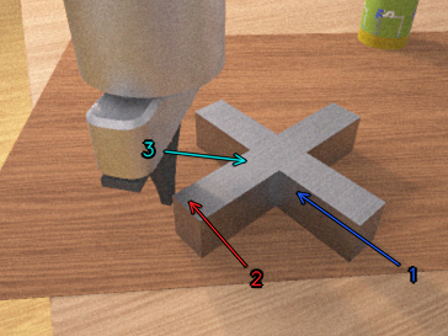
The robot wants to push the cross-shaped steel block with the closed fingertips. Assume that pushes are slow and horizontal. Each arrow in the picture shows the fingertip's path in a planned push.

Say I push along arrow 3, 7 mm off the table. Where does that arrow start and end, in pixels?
From [165, 151] to [244, 160]

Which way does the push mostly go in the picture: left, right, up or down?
right

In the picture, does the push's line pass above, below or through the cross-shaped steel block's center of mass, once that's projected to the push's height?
Above it

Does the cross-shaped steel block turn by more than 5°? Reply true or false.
true
